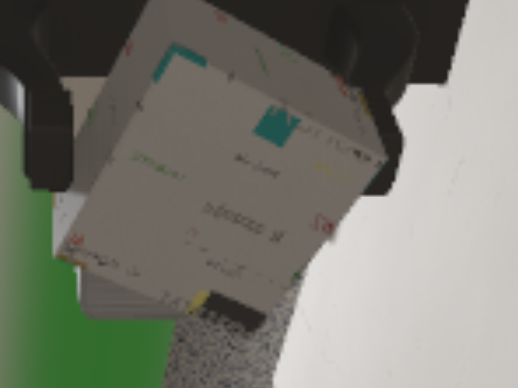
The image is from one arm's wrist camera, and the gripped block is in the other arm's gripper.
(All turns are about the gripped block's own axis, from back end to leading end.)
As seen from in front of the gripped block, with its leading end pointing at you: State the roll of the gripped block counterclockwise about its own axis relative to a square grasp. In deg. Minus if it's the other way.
-26
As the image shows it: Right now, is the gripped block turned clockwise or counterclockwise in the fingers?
clockwise
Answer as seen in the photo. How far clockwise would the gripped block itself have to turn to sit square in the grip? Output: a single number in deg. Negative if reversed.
-26
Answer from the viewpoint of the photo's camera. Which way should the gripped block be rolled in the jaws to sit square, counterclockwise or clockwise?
counterclockwise
